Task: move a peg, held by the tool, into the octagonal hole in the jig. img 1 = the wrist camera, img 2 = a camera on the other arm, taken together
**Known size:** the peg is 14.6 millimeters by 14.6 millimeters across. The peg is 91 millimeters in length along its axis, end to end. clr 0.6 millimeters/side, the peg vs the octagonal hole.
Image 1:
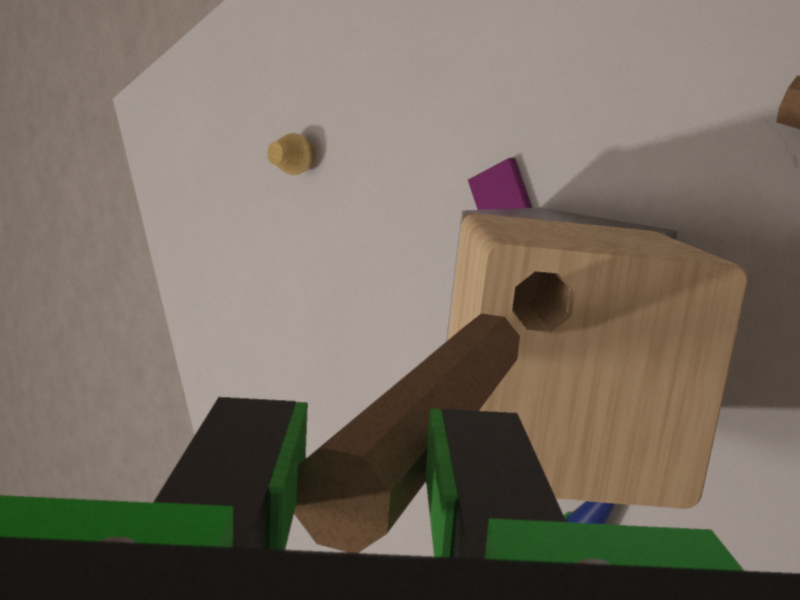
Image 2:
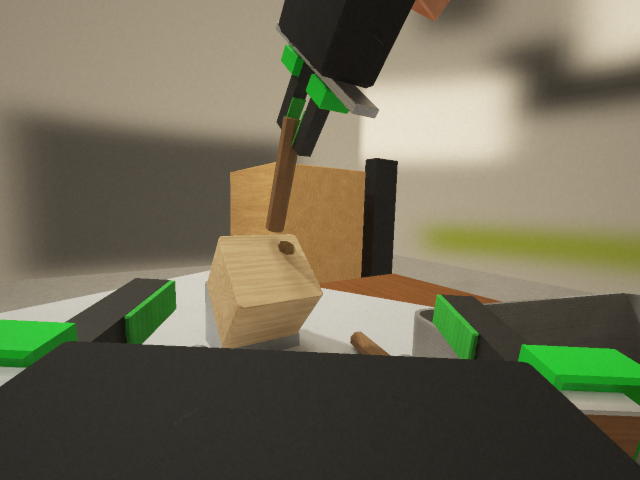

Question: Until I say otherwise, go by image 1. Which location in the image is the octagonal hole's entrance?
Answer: (543, 301)

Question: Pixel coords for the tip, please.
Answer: (490, 343)

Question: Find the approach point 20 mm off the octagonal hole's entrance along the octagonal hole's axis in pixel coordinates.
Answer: (560, 321)

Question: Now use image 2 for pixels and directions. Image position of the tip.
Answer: (274, 229)

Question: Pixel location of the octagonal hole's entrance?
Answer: (286, 247)

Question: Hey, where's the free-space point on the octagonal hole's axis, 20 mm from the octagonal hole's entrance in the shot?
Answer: (294, 231)

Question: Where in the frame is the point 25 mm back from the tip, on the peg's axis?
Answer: (279, 201)

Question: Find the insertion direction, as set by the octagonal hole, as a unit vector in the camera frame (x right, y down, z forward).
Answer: [-0.39, 0.68, 0.63]

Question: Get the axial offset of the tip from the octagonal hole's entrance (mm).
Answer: 9.2

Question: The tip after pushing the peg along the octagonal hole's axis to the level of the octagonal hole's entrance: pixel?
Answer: (271, 236)

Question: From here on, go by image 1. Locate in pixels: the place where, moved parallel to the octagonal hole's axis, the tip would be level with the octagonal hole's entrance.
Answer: (485, 332)

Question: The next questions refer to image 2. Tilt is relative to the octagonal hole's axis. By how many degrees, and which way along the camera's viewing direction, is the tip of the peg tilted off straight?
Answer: 17° toward the camera

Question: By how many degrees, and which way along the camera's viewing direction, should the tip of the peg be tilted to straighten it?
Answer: 17° away from the camera

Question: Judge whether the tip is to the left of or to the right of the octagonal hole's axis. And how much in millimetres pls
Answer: 16.2 mm left

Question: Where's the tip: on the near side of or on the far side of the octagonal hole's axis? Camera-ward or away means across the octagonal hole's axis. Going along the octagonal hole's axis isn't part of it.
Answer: far side

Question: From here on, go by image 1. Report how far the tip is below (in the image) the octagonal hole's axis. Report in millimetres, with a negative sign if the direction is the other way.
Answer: 8.3

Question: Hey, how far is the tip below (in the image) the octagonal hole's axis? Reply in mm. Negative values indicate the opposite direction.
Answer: 8.3
